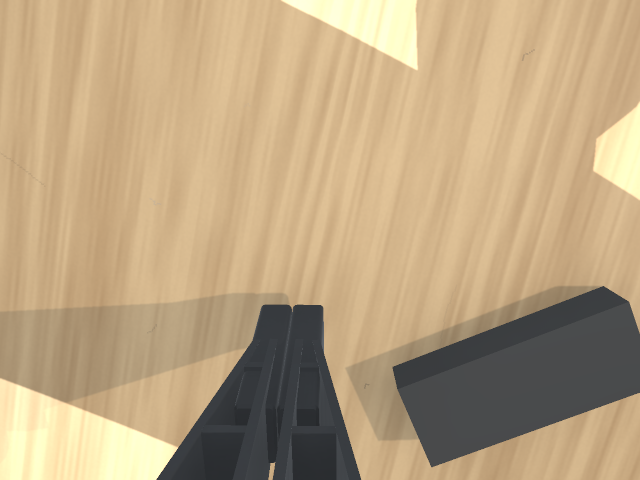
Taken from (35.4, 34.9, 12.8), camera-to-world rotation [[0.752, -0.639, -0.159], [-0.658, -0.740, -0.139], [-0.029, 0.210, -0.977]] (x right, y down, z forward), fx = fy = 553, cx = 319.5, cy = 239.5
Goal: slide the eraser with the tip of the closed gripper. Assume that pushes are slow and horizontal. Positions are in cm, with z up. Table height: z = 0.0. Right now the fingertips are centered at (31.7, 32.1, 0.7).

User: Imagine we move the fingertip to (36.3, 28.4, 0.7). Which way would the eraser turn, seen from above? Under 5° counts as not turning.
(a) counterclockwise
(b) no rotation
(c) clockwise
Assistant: c

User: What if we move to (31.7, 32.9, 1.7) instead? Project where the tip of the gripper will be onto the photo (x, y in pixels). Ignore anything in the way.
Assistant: (265, 318)
